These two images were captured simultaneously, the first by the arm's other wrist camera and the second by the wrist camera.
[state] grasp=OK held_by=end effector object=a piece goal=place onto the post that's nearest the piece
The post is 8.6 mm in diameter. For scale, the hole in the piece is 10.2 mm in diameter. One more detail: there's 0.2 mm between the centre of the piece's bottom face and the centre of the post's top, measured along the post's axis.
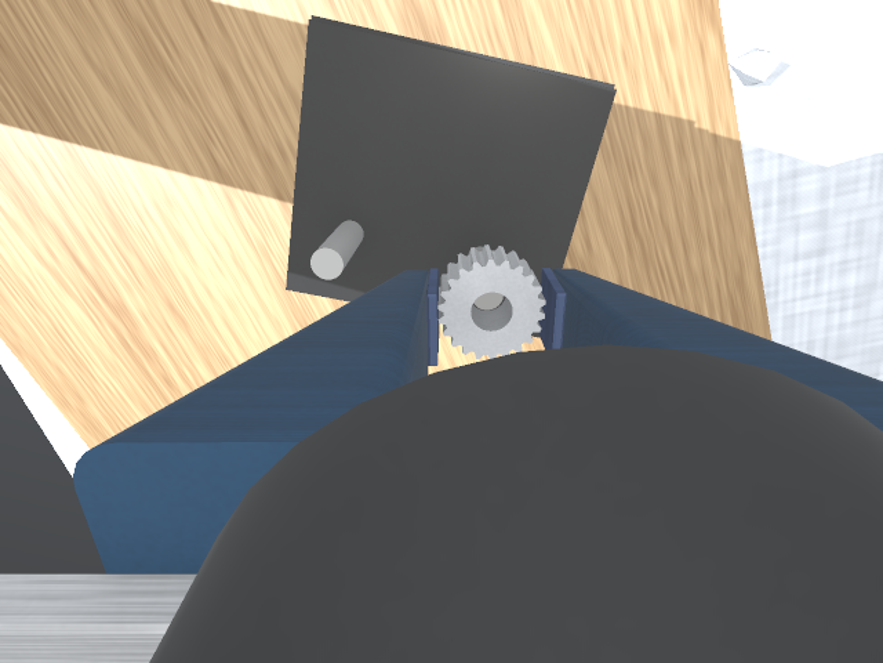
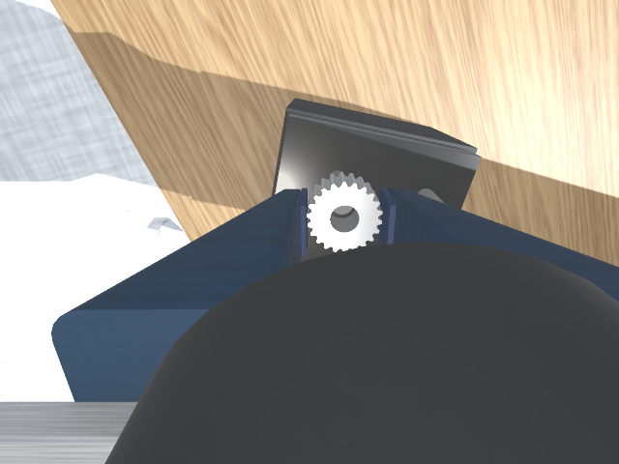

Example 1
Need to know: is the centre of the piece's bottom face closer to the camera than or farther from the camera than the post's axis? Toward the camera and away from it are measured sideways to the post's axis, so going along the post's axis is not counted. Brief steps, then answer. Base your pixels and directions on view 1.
View 1: leading end at (487, 293), post at (487, 295)
View 2: leading end at (342, 205), post at (342, 204)
Let g be the gap along the axis, d the offset away from view 1's camera, and s the offset to the right in view 1
s ≈ 0.1 mm
In view 1 it looks -0.5 mm out along the axis: 0.35 g + 0.94 d = -0.5
In view 2 it looks 0.7 mm out along the axis: 0.34 g - 0.94 d + 0.01 s = 0.7
Solving: g = 0.3 mm, d = -0.6 mm
Final answer: closer
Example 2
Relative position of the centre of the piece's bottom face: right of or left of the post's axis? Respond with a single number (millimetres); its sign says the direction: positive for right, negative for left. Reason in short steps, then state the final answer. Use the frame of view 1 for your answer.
Leading end at (487, 293), post at (487, 295)
Gap along the axis ≈ 0.2 mm
Pushed straight on, it lands at (487, 292)
Its miss has a component of 0.5 px right
Scale that way ≈ 3.74 px/mm
Offset = 0.5 / 3.74 = 0.1 mm
Final answer: 0.1
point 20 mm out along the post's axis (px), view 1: (493, 324)
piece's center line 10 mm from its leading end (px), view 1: (490, 306)
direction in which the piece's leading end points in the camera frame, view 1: [0.00, -0.39, 0.92]
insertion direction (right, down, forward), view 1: [0.01, -0.39, 0.92]
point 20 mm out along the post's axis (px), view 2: (346, 224)
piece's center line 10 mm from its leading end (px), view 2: (343, 215)
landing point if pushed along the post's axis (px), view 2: (342, 205)
